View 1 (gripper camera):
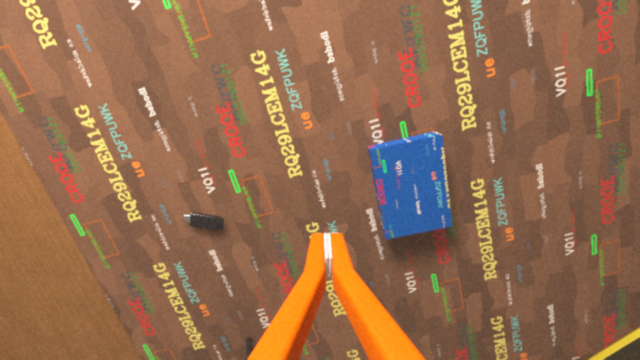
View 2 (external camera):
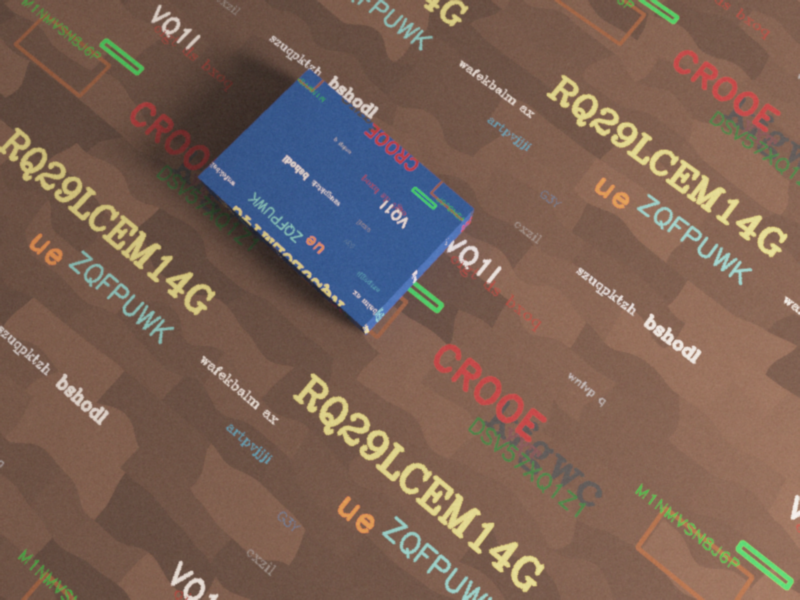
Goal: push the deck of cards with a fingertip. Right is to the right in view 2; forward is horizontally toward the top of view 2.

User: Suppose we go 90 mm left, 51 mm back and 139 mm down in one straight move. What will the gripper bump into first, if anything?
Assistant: Nothing
